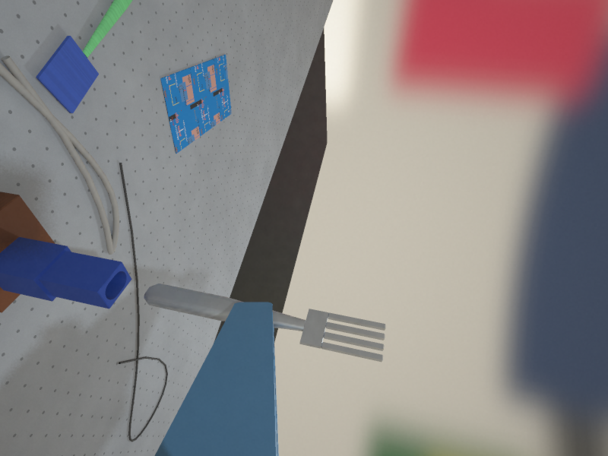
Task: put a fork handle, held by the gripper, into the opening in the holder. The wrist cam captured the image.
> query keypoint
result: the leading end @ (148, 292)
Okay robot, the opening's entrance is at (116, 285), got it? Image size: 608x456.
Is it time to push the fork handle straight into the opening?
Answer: Yes. It's lined up and straight, so push it straight in.

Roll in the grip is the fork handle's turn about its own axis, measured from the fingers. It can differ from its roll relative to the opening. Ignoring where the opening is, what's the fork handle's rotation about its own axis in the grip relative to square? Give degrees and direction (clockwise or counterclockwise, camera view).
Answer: 13° counterclockwise

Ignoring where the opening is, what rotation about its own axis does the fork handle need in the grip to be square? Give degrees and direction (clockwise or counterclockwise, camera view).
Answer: 13° clockwise

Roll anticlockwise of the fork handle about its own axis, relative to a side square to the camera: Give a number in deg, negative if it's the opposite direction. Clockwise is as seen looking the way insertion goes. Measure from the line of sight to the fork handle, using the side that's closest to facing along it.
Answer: -30
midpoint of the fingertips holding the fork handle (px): (254, 309)
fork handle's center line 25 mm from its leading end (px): (191, 301)
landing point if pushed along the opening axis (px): (116, 286)
